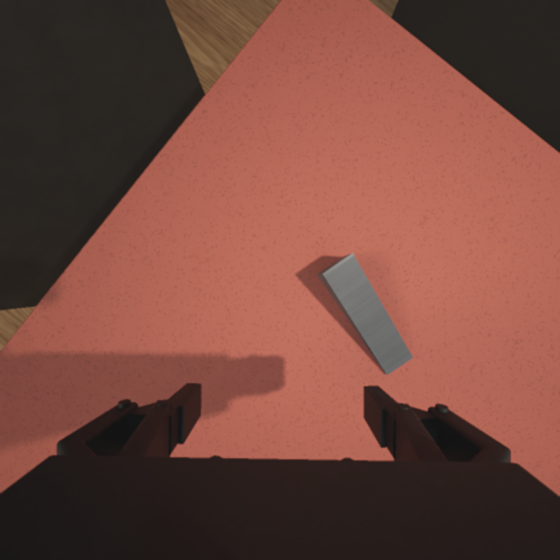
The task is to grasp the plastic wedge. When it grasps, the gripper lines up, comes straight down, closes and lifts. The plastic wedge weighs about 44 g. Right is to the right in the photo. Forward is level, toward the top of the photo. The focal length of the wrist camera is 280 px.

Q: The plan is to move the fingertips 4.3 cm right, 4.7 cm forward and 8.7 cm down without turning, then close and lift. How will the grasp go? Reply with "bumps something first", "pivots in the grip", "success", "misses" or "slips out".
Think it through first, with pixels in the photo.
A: Open fingertips: (285, 295) and (385, 296)
Their height above the table: 0.5 cm
Way in: clear.
The fingers overlap it by 2.6 cm from their tips.
Width at the pads: 3.9 cm
Once gripped, the pads press on it head-on.
Weight: about 44 g
Center of mass: (358, 302), 0.7 cm horizontally from the middle of where it's gripped
The pads can hold that.
Answer: success
